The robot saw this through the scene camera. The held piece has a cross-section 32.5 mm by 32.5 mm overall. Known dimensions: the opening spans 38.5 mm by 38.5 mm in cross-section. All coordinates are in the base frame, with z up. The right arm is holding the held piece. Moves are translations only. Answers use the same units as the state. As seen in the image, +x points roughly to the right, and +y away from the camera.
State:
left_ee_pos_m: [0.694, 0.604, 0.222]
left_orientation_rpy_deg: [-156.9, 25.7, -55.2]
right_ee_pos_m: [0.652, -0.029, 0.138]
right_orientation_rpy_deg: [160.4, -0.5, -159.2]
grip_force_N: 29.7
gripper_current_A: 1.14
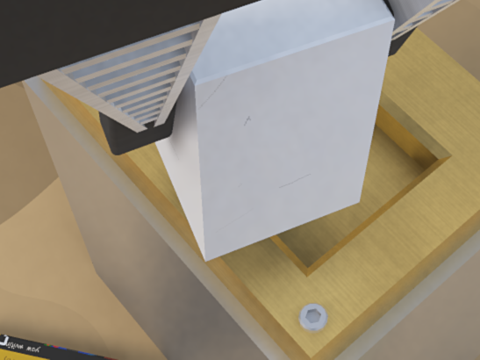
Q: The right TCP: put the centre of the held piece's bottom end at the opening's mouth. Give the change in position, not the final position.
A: [0.014, 0.010, -0.012]
